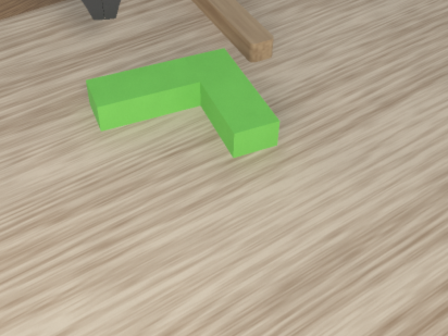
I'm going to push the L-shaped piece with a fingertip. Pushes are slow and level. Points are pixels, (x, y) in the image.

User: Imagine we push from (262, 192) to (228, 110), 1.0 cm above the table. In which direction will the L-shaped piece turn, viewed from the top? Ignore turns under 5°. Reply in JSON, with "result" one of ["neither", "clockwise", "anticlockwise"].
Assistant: {"result": "anticlockwise"}
